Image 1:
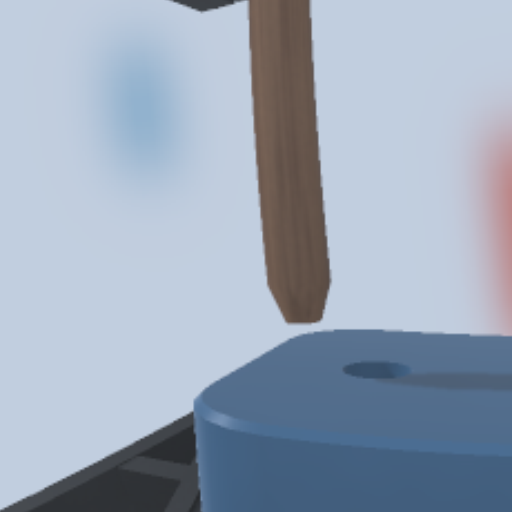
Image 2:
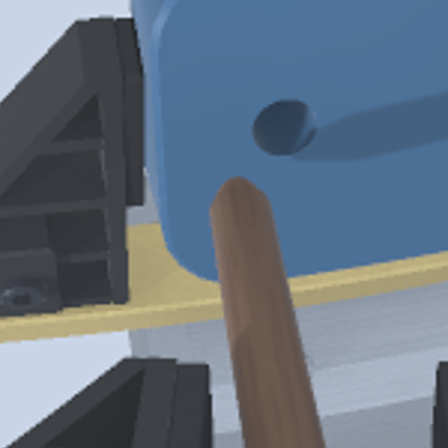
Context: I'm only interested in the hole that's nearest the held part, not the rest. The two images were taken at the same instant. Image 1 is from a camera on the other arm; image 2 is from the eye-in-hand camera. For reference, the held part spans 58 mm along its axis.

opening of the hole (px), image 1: (377, 369)
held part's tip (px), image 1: (303, 321)
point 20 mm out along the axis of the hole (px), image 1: (375, 152)
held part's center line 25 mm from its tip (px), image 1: (280, 40)
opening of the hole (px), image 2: (285, 128)
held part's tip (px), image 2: (236, 190)
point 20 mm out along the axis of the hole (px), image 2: (341, 248)
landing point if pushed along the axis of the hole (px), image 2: (227, 163)
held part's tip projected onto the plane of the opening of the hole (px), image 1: (305, 373)

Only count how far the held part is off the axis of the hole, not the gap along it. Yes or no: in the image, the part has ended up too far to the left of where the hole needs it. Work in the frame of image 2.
Yes

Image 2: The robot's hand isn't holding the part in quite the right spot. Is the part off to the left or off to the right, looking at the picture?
It's off to the left.

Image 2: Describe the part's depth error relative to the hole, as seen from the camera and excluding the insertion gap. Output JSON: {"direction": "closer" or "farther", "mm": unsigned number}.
{"direction": "farther", "mm": 1.4}

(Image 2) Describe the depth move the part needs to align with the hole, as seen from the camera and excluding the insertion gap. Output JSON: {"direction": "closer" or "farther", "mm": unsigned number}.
{"direction": "closer", "mm": 1.4}

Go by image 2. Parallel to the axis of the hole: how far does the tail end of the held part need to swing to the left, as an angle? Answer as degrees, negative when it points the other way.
-5.5

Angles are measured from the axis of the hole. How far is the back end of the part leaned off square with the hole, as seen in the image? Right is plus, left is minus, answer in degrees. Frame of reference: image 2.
-5.5°

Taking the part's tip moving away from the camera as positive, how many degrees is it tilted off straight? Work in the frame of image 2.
2.1°

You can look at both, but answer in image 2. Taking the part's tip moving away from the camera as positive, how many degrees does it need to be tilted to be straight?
-2.1°
